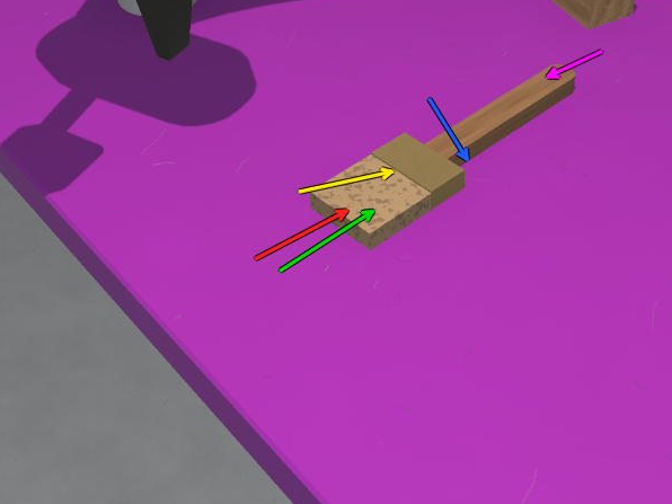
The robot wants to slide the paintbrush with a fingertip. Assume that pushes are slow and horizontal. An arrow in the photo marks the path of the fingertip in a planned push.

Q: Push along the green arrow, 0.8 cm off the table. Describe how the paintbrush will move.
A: It slides along with almost no turn.
